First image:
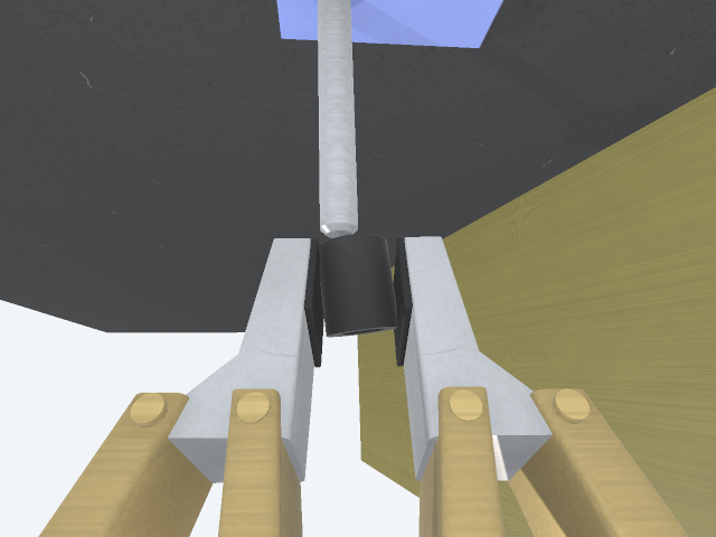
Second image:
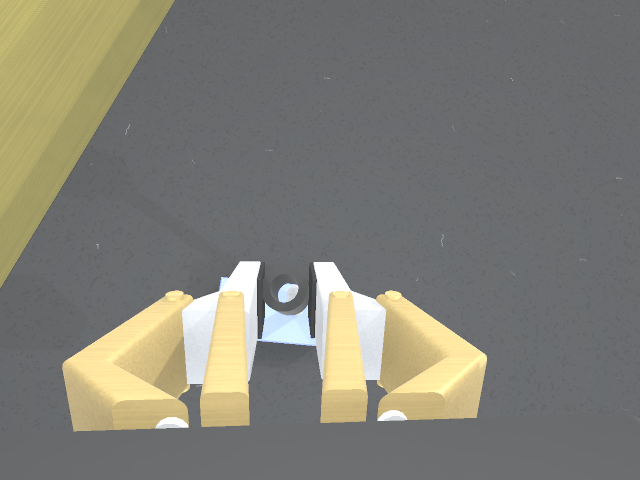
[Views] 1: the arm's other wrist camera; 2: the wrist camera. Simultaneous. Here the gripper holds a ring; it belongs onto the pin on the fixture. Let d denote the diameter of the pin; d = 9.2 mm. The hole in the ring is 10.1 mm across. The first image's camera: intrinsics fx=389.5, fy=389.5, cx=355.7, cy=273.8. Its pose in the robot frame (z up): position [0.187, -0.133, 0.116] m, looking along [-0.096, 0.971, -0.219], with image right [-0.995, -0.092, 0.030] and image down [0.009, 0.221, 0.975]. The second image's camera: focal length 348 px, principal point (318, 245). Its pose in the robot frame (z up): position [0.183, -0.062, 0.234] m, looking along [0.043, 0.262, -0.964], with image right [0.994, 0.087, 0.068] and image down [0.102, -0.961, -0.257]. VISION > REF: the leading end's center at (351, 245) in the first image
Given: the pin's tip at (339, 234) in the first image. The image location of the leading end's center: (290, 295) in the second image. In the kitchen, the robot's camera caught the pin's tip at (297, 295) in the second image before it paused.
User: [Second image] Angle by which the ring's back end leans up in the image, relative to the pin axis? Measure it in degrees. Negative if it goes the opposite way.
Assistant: 0

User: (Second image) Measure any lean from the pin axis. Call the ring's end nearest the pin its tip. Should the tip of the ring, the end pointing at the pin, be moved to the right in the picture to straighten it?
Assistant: No

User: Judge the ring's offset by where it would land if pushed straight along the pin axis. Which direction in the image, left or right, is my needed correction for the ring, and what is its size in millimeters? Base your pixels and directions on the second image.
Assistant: Right, 3 mm

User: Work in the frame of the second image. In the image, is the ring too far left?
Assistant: Yes

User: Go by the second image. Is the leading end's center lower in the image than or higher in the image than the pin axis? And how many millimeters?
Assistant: 0 mm

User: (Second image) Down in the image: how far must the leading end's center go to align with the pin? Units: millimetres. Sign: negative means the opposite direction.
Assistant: 0
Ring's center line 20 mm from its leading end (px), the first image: (362, 329)
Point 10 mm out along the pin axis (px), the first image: (340, 275)
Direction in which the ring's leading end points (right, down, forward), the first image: [-0.13, -0.97, 0.21]
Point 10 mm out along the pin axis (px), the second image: (297, 292)
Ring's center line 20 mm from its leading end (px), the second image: (284, 288)
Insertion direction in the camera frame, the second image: [-0.07, 0.26, 0.96]
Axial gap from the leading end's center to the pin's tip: 3 mm
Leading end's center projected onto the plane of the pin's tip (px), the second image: (290, 296)
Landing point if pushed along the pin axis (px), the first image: (351, 233)
